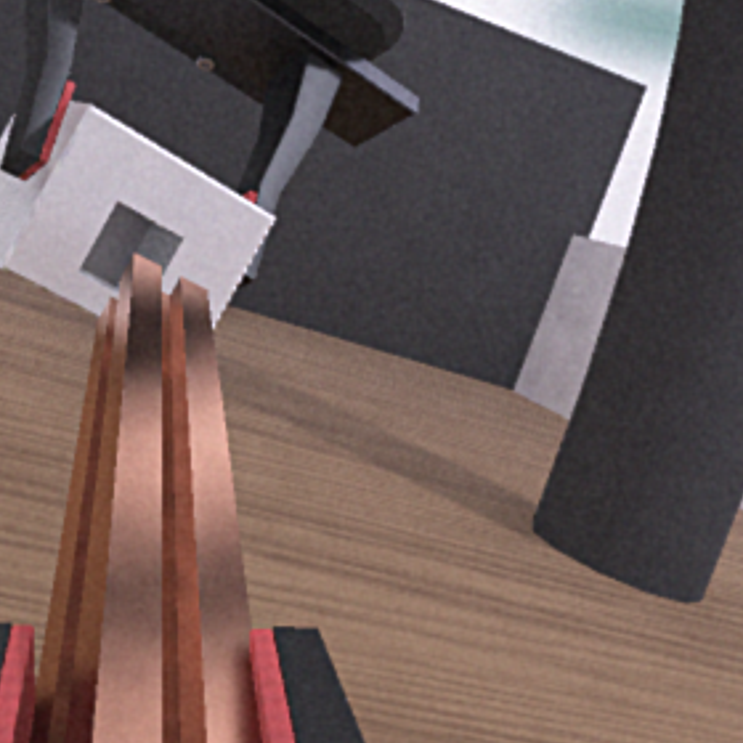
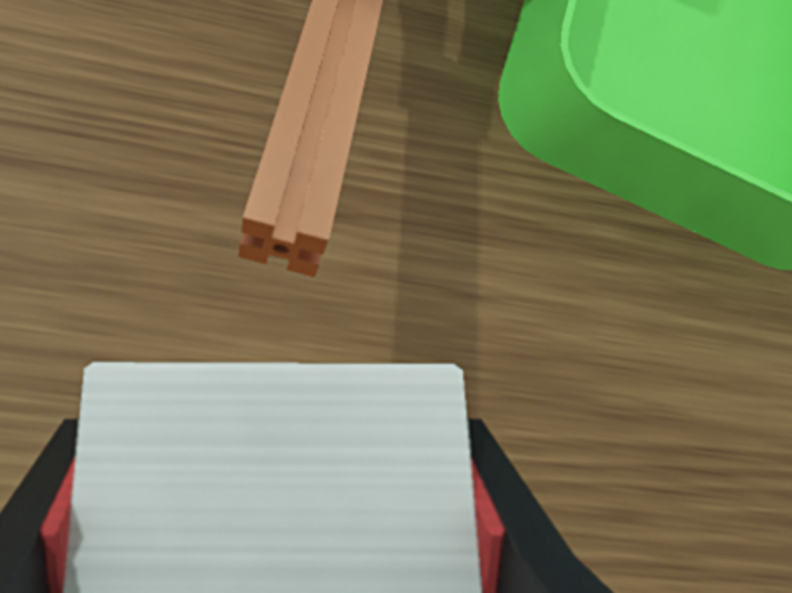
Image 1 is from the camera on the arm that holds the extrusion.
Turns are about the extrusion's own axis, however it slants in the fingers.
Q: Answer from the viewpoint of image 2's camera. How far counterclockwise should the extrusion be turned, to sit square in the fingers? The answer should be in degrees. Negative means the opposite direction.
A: -26.8
